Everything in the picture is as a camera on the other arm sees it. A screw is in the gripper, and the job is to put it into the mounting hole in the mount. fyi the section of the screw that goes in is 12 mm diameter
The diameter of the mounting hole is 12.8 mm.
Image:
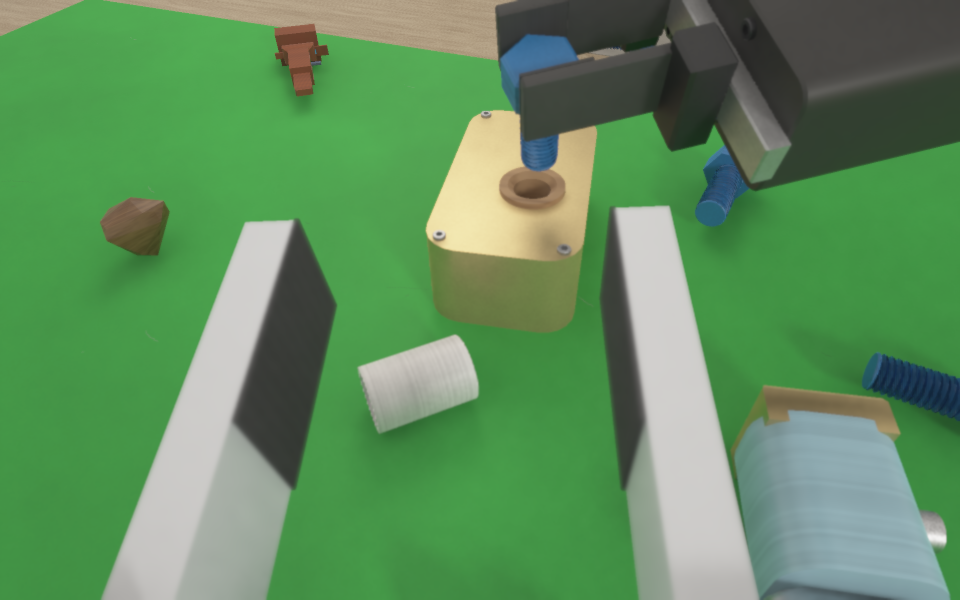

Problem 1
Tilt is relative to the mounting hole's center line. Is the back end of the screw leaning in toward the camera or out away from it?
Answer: toward

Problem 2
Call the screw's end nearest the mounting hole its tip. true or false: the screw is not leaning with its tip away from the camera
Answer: false

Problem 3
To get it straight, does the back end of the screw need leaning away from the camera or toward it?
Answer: Away from the camera

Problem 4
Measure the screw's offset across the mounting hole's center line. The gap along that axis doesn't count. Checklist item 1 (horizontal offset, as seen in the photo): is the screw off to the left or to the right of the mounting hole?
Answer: Right

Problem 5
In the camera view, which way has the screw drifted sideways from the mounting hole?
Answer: To the right

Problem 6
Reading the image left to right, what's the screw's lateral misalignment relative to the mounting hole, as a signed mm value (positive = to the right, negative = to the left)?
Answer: +1.7 mm

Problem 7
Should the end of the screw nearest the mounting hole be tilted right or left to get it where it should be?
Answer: left

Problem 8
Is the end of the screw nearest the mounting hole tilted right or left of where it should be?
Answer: right

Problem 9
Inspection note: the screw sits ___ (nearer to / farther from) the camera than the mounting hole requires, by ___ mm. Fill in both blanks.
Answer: Nearer to, 4.0 mm

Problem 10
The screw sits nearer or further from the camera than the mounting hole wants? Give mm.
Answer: Nearer, 4.0 mm.

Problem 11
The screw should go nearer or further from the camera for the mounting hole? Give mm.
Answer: Further, 4.0 mm.
